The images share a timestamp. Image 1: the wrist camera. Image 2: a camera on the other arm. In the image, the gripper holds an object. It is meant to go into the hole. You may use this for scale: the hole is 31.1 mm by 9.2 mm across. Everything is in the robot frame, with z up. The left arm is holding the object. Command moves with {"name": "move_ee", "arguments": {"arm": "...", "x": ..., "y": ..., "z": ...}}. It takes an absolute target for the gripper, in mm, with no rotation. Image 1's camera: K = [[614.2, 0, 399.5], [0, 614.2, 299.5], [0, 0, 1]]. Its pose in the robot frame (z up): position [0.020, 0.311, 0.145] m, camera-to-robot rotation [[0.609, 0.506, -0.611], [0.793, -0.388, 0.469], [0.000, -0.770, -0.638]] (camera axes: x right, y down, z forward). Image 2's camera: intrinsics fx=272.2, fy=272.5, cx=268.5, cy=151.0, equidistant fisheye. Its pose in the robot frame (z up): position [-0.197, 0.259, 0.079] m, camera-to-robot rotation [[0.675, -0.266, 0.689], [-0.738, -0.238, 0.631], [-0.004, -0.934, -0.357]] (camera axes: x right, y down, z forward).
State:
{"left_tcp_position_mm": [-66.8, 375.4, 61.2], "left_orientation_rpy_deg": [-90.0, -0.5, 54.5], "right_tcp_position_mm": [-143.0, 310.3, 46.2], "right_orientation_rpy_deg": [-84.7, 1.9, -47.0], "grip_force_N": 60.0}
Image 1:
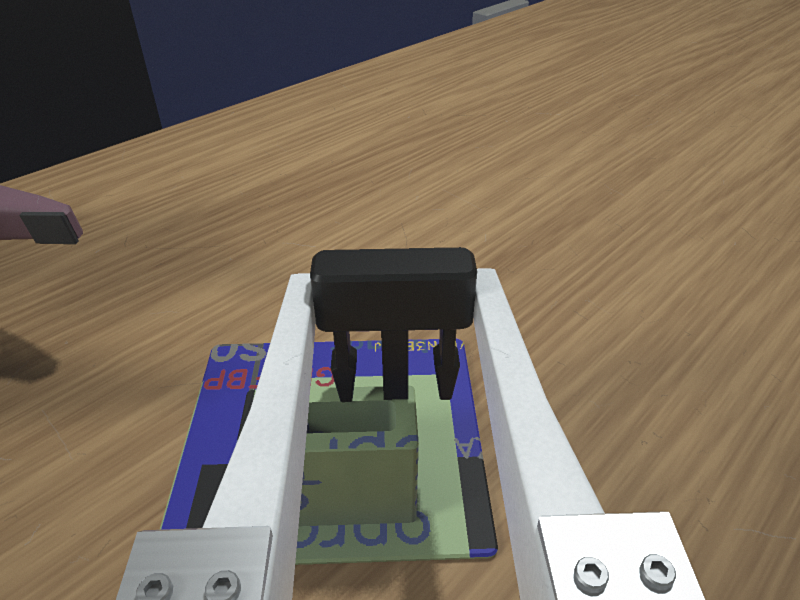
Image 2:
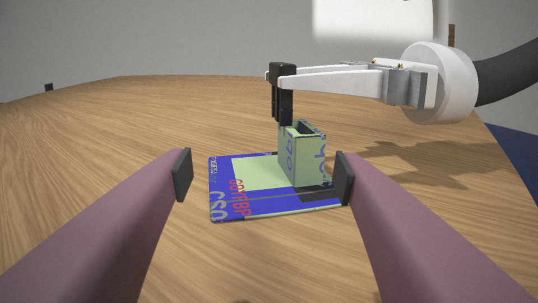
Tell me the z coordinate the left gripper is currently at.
61.2 mm
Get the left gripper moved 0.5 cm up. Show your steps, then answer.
Now at [-66.8, 375.4, 61.2]
Move by [0.0, 0.0, 5.0]
x: -66.8 + 0.0 = -66.8
y: 375.4 + 0.0 = 375.4
z: 61.2 + 5.0 = 66.2
Answer: {"name": "move_ee", "arguments": {"arm": "left", "x": -66.8, "y": 375.4, "z": 66.2}}
